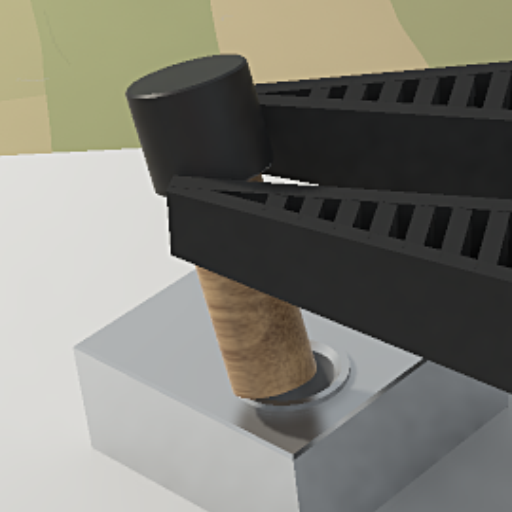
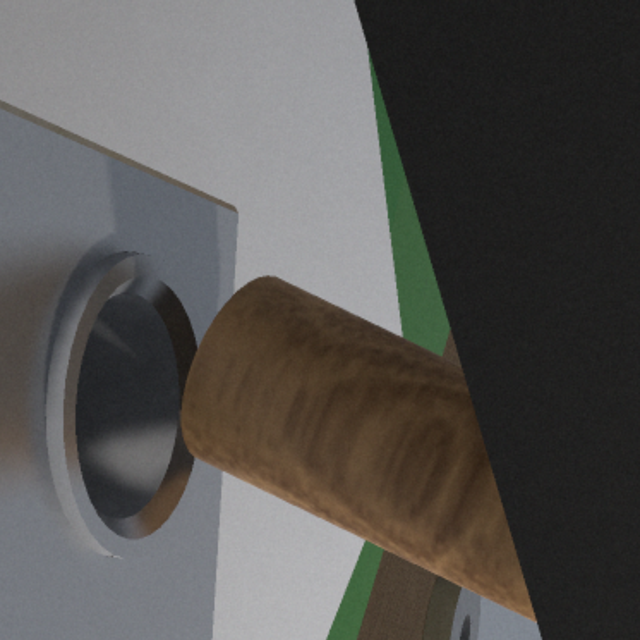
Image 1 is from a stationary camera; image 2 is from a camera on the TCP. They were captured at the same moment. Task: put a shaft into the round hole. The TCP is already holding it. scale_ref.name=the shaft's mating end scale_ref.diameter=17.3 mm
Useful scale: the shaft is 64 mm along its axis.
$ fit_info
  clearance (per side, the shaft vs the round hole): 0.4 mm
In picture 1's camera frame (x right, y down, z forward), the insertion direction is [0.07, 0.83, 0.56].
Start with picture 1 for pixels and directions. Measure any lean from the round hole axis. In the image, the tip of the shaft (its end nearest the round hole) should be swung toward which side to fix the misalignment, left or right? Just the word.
left

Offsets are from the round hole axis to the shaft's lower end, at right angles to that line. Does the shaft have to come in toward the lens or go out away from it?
out

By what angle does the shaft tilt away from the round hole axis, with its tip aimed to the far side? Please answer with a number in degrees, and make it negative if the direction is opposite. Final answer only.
-15

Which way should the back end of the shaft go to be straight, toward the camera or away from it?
Toward the camera, by 15°.

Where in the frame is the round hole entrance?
(290, 369)

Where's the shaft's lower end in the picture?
(274, 379)

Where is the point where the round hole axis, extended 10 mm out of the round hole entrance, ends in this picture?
(285, 328)

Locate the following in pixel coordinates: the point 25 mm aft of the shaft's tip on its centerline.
(240, 263)

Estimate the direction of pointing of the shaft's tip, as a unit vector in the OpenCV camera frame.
[0.25, 0.91, 0.33]

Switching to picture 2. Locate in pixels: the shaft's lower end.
(241, 370)

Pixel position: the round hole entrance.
(145, 410)

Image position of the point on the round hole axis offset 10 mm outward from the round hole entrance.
(266, 428)

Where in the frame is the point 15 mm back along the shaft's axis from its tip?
(394, 444)

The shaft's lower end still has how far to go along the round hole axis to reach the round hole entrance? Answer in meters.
0.0043 m

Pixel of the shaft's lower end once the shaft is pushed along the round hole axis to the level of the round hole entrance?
(193, 363)

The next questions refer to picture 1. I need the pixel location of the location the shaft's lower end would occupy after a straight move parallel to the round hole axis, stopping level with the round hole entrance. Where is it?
(276, 396)
